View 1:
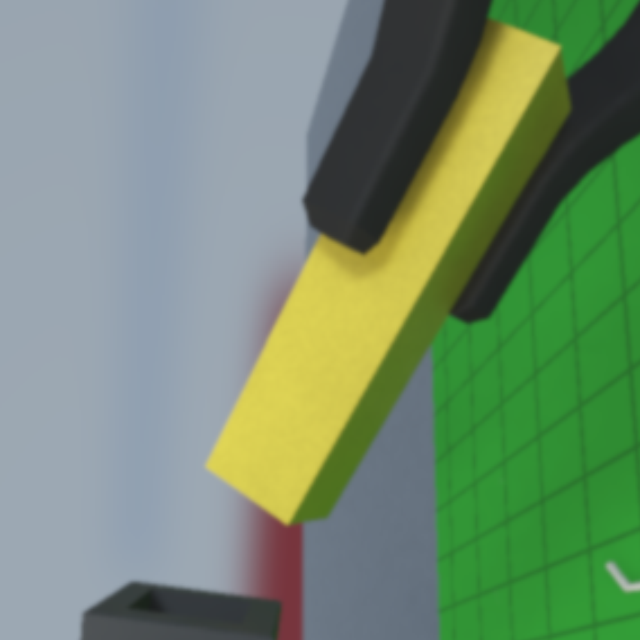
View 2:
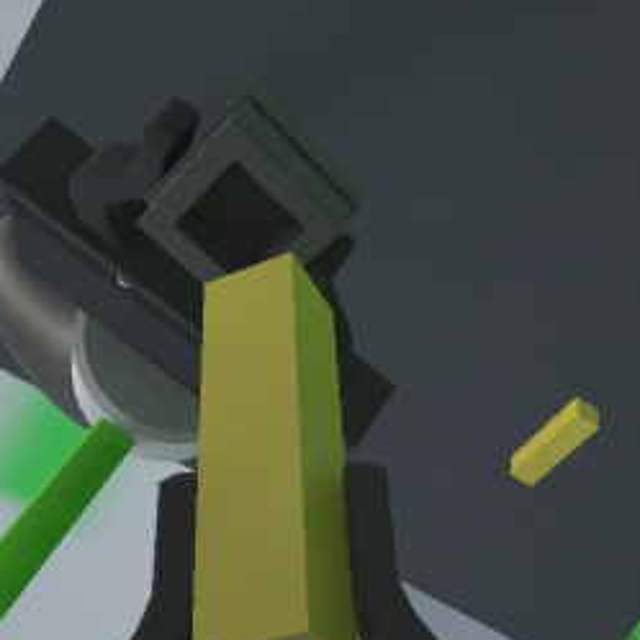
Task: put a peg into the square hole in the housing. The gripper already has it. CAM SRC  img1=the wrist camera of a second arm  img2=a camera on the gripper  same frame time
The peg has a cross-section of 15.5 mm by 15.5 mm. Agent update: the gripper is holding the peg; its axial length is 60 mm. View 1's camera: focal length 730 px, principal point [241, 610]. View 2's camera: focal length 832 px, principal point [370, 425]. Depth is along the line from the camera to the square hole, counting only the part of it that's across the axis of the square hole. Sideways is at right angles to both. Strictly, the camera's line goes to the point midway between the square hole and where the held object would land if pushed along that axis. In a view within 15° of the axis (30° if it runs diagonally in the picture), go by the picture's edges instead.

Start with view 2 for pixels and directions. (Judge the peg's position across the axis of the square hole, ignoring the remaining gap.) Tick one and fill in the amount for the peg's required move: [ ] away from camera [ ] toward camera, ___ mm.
Toward camera, 1.3 mm
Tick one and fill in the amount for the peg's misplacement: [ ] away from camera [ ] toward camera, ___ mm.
Away from camera, 1.3 mm
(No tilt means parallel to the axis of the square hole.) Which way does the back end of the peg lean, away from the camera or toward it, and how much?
Away from the camera, 18 degrees.
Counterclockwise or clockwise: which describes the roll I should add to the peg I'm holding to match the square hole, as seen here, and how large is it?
Counterclockwise, 21°.
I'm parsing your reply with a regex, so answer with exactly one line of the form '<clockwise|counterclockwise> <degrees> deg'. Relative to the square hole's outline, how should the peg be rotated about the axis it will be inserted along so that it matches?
counterclockwise 21 deg
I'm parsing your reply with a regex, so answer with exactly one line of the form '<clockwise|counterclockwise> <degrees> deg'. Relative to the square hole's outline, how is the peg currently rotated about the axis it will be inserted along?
clockwise 21 deg
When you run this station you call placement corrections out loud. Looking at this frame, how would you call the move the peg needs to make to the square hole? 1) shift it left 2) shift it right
1
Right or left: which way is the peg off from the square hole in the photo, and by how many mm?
Right, 9.5 mm
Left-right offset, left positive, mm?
-9.5 mm
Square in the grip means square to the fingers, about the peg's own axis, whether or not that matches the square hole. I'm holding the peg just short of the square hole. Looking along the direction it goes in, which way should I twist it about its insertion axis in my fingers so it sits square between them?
Clockwise
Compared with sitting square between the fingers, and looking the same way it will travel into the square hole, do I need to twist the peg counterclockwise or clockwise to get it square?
clockwise
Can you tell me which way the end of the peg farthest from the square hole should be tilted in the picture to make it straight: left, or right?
Left
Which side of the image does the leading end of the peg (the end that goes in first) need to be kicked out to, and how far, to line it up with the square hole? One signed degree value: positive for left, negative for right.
-17°
